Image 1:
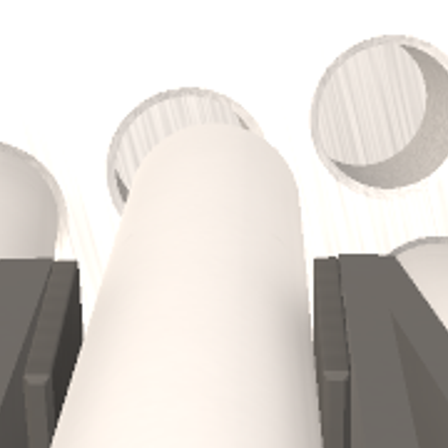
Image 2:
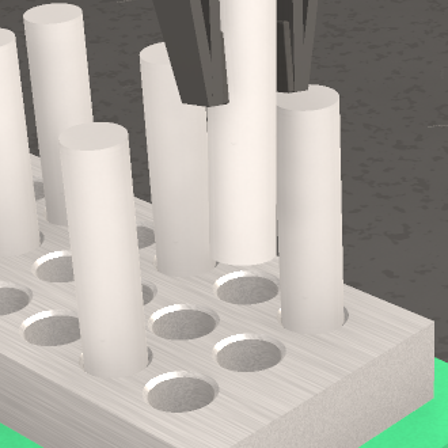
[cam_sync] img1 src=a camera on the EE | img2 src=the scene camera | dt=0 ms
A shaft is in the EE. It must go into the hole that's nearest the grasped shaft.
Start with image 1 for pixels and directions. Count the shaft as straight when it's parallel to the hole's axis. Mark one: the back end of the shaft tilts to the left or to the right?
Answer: left

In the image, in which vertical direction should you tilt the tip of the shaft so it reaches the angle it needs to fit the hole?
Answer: Down
